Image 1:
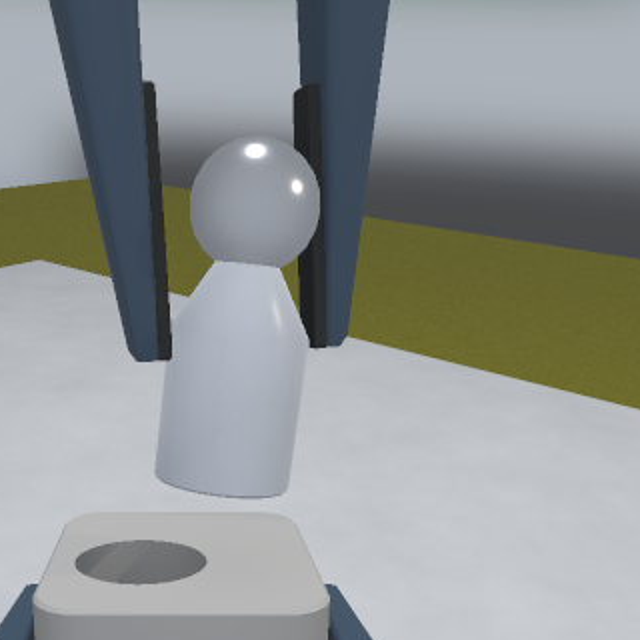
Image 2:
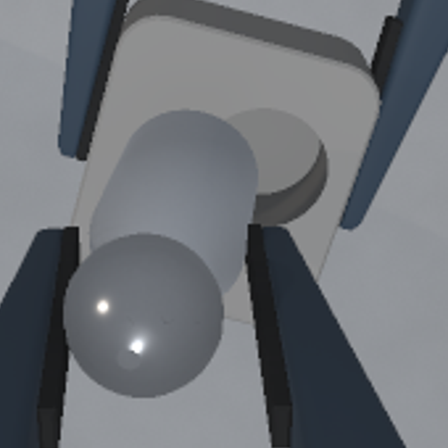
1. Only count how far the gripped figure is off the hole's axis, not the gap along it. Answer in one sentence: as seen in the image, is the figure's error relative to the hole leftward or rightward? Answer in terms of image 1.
Its error is rightward.

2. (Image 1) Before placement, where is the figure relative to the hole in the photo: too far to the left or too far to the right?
It's too far to the right.

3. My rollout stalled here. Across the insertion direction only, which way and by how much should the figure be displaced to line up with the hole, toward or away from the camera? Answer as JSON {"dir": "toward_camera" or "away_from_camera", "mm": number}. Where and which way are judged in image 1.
{"dir": "away_from_camera", "mm": 2.0}

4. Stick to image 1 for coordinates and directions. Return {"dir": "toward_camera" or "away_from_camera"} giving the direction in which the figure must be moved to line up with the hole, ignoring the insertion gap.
{"dir": "away_from_camera"}

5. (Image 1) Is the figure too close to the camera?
Yes.

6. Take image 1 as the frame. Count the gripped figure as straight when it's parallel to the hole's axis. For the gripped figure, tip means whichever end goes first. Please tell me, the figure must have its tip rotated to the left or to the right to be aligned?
To the right.

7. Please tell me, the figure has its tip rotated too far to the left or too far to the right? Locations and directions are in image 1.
Too far to the left.

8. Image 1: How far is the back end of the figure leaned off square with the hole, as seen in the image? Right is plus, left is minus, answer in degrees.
6°
